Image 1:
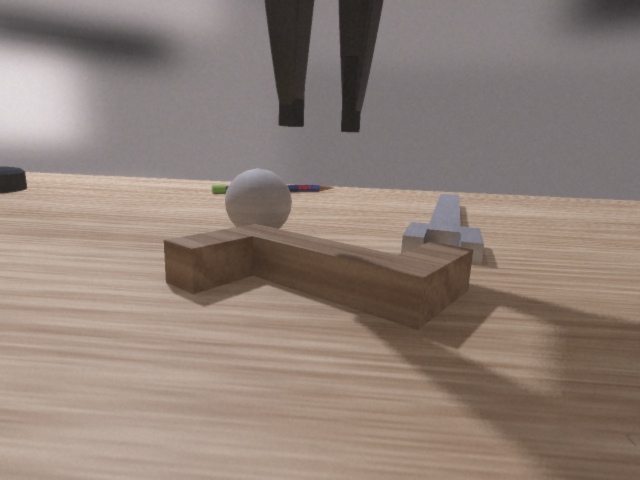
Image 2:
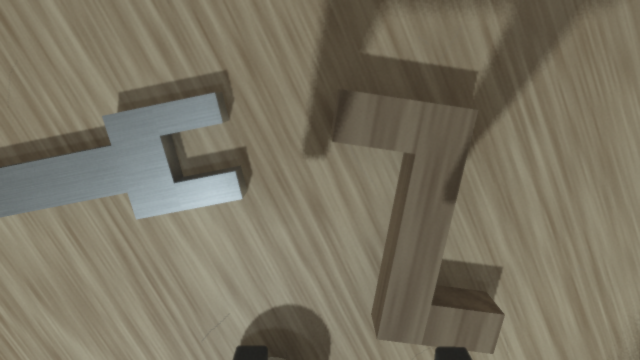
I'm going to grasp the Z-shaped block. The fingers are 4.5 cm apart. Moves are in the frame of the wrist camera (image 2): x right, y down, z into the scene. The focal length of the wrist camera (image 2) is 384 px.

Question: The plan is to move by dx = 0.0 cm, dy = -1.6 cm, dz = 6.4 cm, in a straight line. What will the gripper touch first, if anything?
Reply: The Z-shaped block

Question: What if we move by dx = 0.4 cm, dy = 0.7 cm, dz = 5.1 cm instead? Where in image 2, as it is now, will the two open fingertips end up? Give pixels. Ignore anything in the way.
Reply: [296, 315] and [407, 316]

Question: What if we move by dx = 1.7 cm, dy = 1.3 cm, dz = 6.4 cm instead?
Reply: [327, 319] and [429, 320]

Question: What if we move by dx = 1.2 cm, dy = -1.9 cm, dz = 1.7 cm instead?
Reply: [315, 271] and [457, 272]

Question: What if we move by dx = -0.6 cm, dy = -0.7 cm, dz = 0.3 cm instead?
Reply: [249, 324] and [409, 325]
